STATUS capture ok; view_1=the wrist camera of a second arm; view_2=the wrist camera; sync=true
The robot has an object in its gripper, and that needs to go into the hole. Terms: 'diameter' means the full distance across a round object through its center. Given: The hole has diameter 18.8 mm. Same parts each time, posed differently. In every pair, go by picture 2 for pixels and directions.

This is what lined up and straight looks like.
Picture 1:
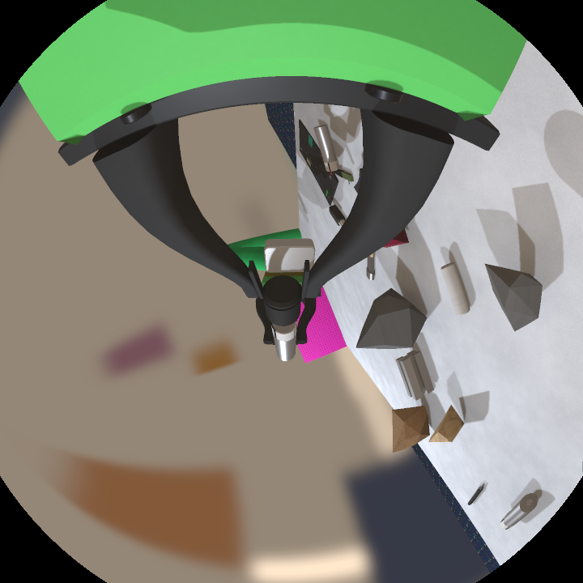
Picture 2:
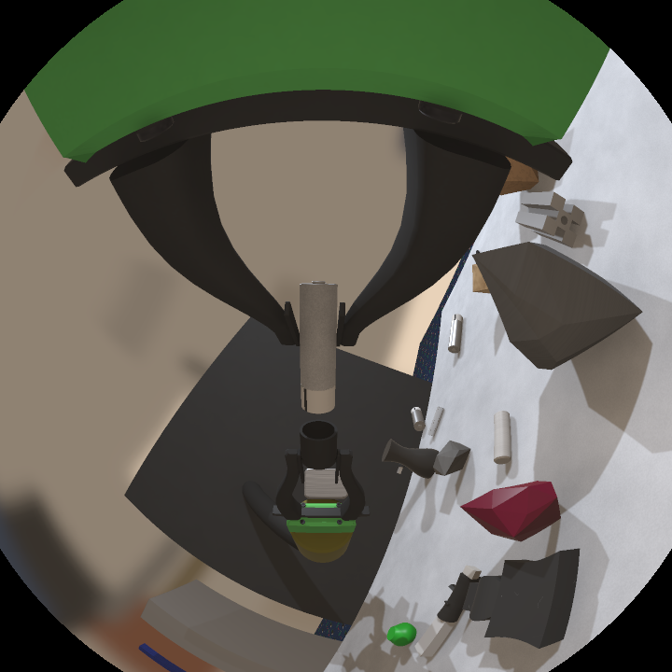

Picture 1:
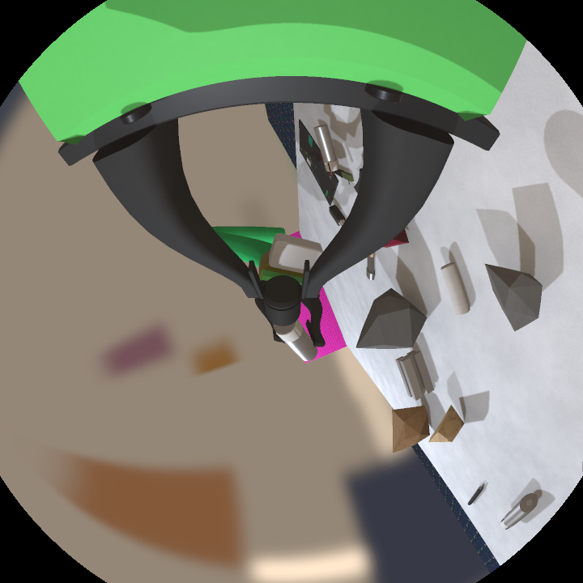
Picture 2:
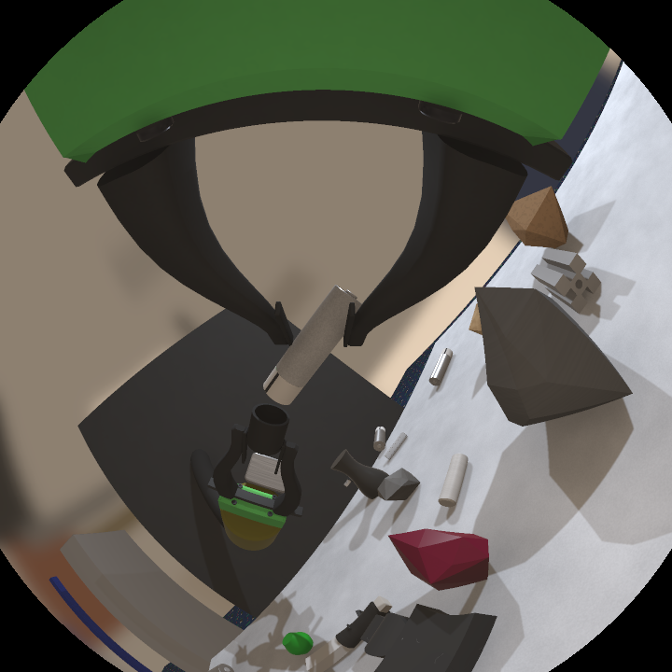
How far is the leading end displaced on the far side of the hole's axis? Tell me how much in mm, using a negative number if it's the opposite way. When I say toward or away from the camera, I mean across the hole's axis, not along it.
1.8

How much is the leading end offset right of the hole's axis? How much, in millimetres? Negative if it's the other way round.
0.4

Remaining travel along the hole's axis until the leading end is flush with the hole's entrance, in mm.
13.1 mm

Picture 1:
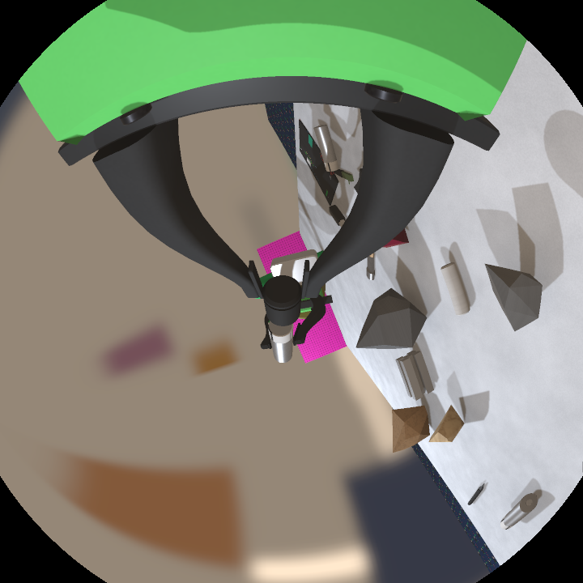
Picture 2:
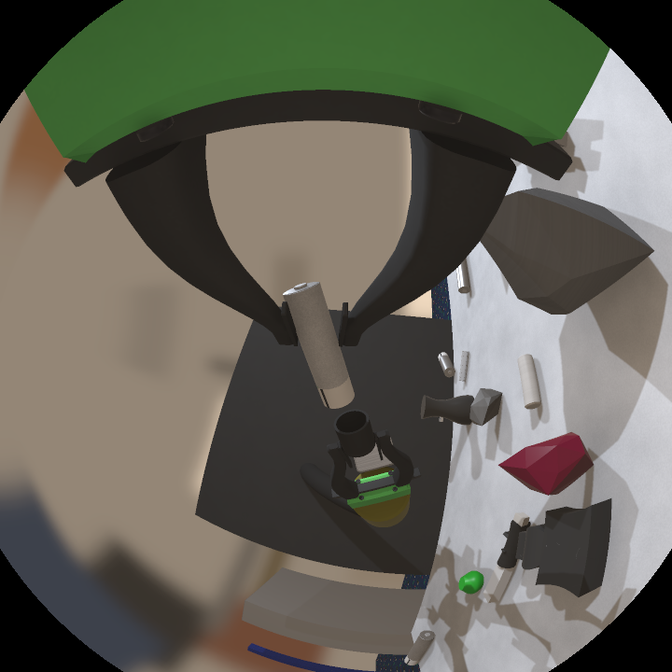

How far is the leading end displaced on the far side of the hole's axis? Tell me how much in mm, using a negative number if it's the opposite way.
1.3

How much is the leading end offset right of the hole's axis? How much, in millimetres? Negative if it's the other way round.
-2.4

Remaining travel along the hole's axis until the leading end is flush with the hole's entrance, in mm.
18.1 mm

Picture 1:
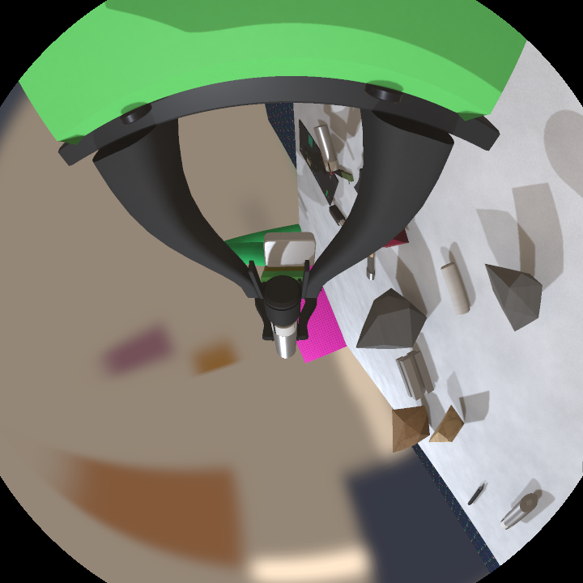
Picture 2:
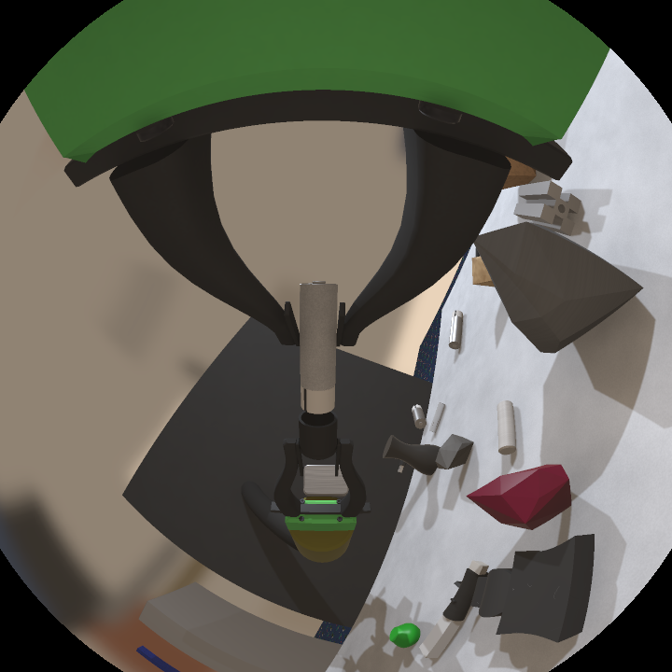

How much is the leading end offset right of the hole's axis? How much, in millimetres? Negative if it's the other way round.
0.1

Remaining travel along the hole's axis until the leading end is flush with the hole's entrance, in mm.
7.1 mm

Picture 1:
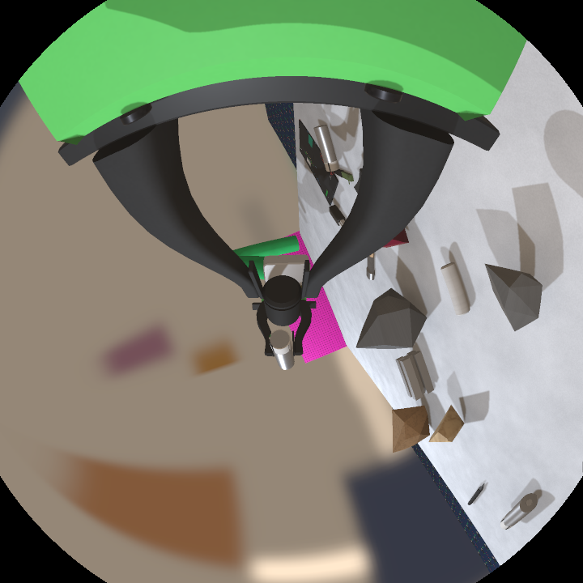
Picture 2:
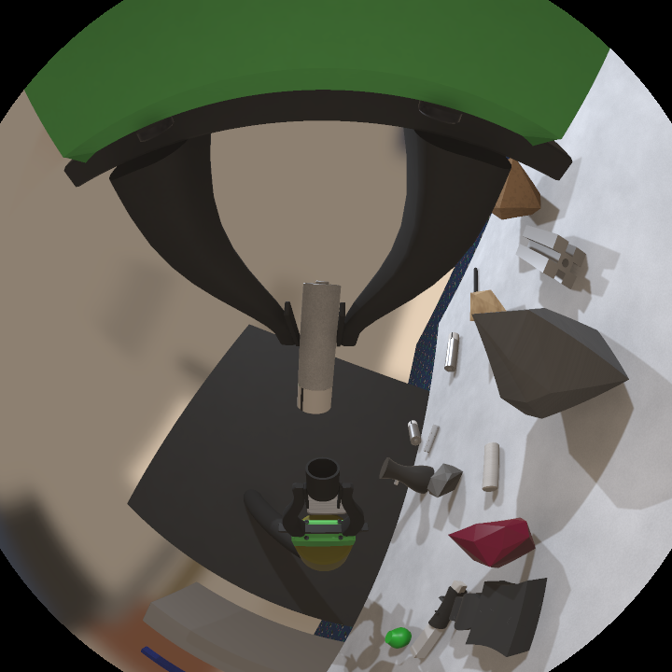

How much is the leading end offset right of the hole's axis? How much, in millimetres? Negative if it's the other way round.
-4.5

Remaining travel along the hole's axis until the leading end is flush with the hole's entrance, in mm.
46.4 mm
